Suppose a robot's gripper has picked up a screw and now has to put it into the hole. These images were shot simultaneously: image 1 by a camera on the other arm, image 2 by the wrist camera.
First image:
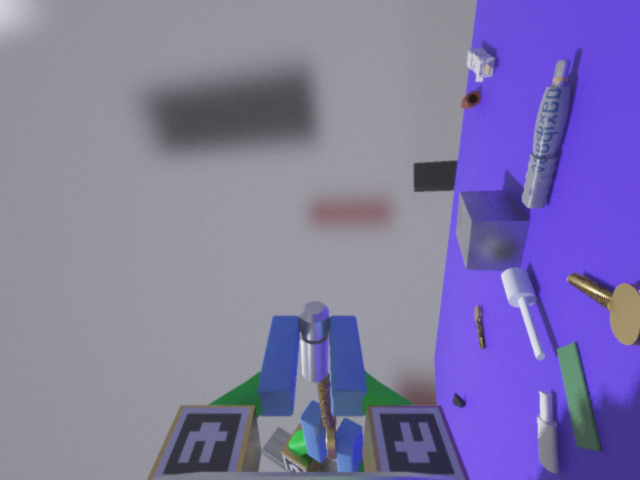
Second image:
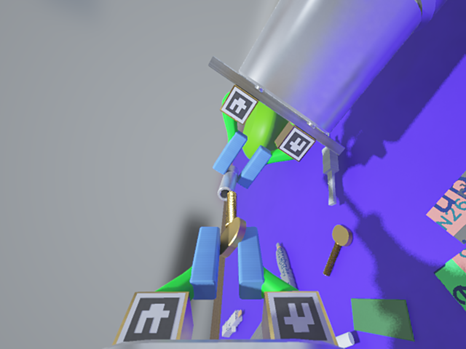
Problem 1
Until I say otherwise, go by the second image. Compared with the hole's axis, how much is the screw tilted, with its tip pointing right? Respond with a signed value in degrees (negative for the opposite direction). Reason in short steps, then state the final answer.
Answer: Tip at (232, 194)
30 mm back along its center line: (231, 228)
If it were straight, that would be at (224, 227)
The difference has a component of 6.8 px right
At about 2.06 px/mm, that's 6.8 / 2.06 = 3.3 mm
Its tail end leans asin(3.3 / 30) = 6° that way, so its tip points left
Answer: -6
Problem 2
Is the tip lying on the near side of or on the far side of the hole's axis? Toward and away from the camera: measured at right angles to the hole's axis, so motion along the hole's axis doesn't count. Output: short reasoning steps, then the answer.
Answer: The second image: tip at (232, 194), hole at (225, 194)
The first image: tip at (323, 377), hole at (315, 371)
Let g be the gap along the axis, d the offset away from the second image's camera, and s the offset to the right in the second image
s ≈ 3.8 mm
In the second image it looks -0.8 mm out along the axis: 0.54 g + 0.84 d - 0.02 s = -0.8
In the first image it looks 2.2 mm out along the axis: 0.58 g - 0.76 d + 0.29 s = 2.2
Solving: g = 0.4 mm, d = -1.1 mm
Answer: near side
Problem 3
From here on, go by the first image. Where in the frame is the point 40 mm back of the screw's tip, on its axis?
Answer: (331, 436)
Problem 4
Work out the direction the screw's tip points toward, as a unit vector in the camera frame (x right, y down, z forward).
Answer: [-0.10, -0.87, -0.48]
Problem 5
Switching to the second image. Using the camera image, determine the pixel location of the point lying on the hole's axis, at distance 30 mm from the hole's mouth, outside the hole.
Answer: (216, 226)
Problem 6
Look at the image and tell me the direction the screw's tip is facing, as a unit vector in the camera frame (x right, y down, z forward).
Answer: [0.01, -0.46, 0.89]
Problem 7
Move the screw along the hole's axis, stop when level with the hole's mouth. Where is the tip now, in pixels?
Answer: (232, 194)
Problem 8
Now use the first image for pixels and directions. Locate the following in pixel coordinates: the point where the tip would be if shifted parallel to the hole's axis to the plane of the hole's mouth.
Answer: (323, 376)
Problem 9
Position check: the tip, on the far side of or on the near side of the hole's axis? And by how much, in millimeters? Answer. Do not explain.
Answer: near side, 2.3 mm
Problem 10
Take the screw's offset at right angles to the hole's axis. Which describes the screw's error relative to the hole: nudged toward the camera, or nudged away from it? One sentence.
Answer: It's nudged toward the camera.
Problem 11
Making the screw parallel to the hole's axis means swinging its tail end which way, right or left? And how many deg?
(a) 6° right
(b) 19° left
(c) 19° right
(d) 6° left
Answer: d
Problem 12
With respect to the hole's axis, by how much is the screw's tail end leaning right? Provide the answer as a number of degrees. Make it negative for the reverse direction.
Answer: +6
